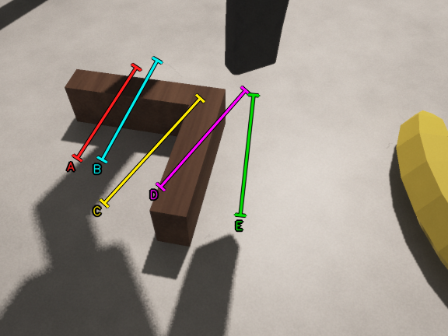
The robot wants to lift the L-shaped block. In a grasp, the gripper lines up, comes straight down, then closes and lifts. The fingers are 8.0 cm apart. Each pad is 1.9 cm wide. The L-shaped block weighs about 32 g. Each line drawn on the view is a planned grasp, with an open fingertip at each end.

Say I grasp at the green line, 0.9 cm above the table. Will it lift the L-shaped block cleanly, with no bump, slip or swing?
No
